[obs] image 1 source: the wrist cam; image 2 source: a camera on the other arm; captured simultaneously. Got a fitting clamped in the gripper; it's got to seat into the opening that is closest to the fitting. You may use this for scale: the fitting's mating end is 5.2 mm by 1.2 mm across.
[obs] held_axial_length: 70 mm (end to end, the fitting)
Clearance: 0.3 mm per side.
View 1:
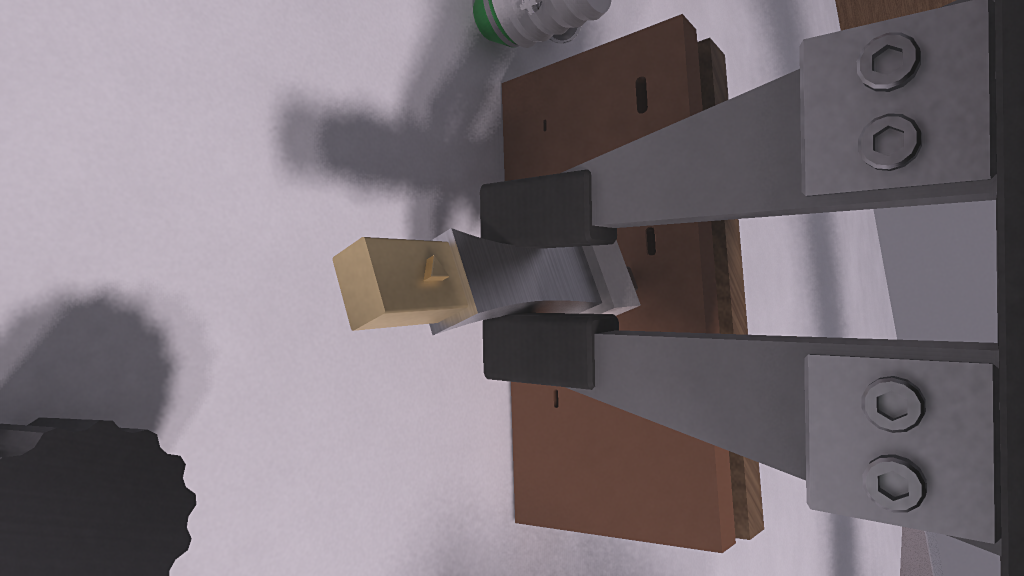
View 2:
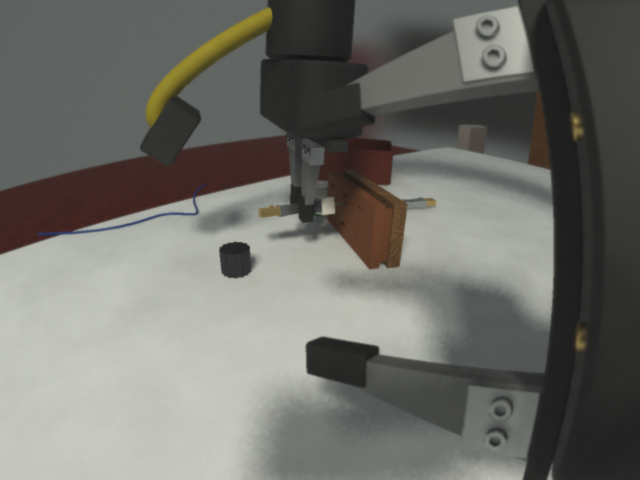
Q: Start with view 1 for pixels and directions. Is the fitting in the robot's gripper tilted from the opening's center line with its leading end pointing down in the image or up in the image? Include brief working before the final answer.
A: Leading end at (631, 278)
50 mm back along its center line: (470, 282)
If it were straight, that would be at (470, 242)
The difference has a component of 37.6 px down in the image
At about 7.13 px/mm, that's 37.6 / 7.13 = 5.3 mm
Its tail end leans asin(5.3 / 50) = 6° that way, so its leading end points up in the image
=> up

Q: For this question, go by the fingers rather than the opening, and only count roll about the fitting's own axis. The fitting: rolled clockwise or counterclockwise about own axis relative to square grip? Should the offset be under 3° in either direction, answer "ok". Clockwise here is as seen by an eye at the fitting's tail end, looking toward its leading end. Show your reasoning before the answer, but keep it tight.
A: Across its leading end, its midline runs from (627, 267) to (636, 290)
Square in the fingers, that would run from (631, 266) to (632, 291)
So it's rolled about 21° counterclockwise
=> counterclockwise

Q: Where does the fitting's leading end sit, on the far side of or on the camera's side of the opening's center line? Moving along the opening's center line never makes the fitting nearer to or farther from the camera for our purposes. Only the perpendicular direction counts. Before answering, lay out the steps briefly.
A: View 1: leading end at (631, 278), opening at (650, 241)
View 2: leading end at (346, 203), opening at (344, 195)
Let g be the gap along the axis, d the offset away from view 1's camera, and s the offset downward in view 1
s ≈ 8.3 mm
In view 1 it looks 0.9 mm out along the axis: 0.45 g + 0.89 d - 0.06 s = 0.9
In view 2 it looks -1.4 mm out along the axis: 0.94 g + 0.21 d - 0.26 s = -1.4
Solving: g = 0.5 mm, d = 1.3 mm
=> far side

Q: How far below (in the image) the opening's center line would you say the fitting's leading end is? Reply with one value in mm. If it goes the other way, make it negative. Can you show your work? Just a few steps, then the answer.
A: Leading end at (631, 278), opening at (650, 241)
Gap along the axis ≈ 0.4 mm
Pushed straight in, it lands at (632, 279)
Its miss has a component of 41.0 px down in the image
Scale that way ≈ 4.96 px/mm
Offset = 41.0 / 4.96 = 8.3 mm
=> 8.3

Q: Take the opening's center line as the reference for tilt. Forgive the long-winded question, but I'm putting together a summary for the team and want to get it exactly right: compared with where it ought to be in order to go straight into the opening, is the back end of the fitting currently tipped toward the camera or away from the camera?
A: Toward

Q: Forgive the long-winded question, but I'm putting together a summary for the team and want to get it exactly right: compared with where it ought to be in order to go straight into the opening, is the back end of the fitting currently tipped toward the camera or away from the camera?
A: Toward

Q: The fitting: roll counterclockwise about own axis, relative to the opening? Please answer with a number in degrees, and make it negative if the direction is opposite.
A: 15

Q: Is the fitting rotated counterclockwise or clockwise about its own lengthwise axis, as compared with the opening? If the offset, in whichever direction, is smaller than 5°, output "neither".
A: counterclockwise

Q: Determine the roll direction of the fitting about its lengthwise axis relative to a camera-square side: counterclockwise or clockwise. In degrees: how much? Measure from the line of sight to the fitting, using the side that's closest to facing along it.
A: counterclockwise, 21°
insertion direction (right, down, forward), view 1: [0.60, 0.09, 0.79]
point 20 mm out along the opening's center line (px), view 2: (320, 196)
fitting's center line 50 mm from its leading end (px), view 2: (285, 210)
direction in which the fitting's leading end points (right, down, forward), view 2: [0.93, -0.14, 0.35]
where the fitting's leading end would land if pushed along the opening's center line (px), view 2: (347, 203)

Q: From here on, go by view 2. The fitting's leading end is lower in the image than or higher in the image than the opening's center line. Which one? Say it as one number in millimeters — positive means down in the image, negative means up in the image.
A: 6.4

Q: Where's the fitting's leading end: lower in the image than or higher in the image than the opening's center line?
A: lower
